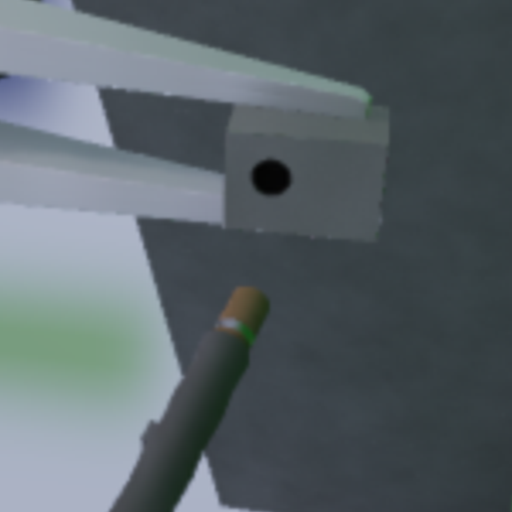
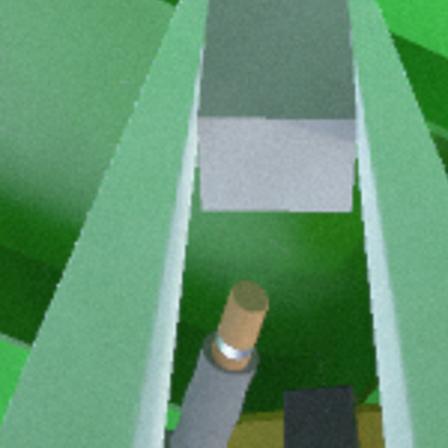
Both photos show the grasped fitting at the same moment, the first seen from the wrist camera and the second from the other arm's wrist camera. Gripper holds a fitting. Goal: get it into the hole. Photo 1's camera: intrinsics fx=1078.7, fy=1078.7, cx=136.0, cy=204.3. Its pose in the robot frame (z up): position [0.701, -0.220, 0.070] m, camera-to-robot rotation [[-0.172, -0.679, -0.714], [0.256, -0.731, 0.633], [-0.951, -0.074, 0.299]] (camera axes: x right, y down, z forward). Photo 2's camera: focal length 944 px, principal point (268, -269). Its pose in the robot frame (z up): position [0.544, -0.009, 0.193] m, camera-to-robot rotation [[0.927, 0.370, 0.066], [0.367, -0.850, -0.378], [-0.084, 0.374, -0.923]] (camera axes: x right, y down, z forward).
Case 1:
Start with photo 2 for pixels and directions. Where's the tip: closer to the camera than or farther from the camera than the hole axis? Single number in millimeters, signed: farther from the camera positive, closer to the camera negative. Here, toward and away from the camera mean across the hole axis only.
1

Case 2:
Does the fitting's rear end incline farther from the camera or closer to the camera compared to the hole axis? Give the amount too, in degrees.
14° closer

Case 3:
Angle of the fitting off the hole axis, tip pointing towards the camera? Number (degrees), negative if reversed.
-14

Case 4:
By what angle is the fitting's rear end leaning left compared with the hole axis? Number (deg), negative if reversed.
16

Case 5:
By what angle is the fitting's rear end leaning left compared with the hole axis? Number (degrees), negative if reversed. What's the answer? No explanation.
16

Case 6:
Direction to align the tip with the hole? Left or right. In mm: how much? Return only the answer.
5 mm right

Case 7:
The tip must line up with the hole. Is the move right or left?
right
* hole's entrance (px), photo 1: (271, 178)
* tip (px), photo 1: (252, 299)
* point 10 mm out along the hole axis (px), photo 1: (265, 205)
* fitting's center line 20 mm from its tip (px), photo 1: (197, 406)
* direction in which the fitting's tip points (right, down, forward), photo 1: [0.43, -0.64, 0.64]
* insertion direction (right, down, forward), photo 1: [0.20, -0.44, 0.87]
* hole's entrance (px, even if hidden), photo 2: (286, 155)
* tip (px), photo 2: (250, 296)
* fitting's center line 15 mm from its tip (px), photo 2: (221, 378)
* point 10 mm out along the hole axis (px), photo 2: (285, 206)
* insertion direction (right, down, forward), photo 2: [0.00, -0.88, -0.47]
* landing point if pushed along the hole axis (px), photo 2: (248, 151)
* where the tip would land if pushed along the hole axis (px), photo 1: (272, 204)

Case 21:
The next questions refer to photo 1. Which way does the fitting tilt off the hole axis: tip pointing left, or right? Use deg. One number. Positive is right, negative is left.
12

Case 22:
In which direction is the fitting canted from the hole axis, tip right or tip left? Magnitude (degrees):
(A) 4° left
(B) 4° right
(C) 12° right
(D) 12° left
C
